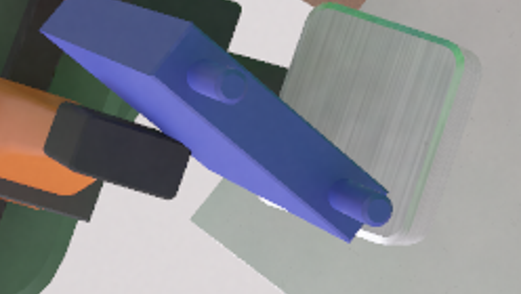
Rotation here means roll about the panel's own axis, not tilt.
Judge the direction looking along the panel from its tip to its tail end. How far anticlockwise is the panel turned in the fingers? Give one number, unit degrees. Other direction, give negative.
-20.6
